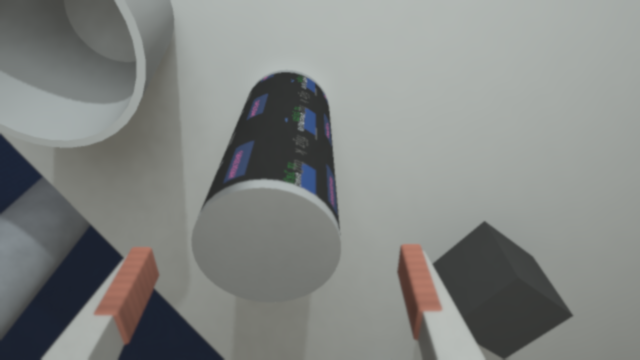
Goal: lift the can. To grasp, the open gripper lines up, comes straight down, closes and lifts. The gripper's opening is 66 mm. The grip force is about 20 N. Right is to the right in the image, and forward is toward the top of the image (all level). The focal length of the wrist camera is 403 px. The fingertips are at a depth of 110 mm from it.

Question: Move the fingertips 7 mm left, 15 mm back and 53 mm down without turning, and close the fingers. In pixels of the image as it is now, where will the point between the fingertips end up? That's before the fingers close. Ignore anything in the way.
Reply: (272, 198)

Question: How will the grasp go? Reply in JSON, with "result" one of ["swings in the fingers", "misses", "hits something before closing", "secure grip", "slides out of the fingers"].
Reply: {"result": "secure grip"}
